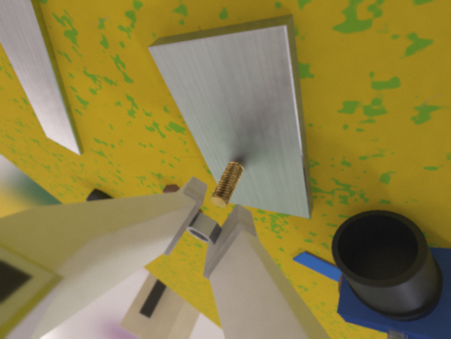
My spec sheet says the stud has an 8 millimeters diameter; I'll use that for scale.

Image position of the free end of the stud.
(218, 202)

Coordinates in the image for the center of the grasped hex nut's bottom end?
(207, 220)

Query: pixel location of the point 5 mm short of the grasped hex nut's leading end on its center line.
(201, 231)

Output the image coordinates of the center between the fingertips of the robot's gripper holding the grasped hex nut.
(207, 217)

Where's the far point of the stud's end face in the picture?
(216, 205)

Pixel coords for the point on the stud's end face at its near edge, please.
(220, 198)

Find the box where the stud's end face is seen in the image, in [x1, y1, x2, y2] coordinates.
[209, 196, 226, 207]

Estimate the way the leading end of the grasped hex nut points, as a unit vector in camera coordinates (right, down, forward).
[0.47, -0.77, 0.44]

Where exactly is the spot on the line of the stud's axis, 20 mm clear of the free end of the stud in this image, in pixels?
(196, 246)

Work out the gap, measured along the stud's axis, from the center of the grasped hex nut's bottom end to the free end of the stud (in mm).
7.9 mm

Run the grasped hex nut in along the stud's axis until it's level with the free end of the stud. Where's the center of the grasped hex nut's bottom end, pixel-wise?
(215, 205)

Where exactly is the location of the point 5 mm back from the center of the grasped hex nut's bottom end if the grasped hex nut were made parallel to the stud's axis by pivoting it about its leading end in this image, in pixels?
(201, 231)

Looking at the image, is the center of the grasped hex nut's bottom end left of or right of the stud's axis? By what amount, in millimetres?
left, 0.6 mm

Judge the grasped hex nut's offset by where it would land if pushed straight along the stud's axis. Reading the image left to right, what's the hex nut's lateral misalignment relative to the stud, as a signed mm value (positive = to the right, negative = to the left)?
-0.6 mm

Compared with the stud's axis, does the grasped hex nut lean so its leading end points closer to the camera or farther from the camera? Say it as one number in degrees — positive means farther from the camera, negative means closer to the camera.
-6.6

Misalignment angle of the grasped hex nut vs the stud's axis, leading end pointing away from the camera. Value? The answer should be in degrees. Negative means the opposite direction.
-6.6

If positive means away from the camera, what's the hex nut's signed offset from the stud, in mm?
+3.7 mm

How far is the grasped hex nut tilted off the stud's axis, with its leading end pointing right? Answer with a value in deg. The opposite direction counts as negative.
3.4

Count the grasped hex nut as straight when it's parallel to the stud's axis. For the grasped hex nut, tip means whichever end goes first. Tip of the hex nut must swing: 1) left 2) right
1
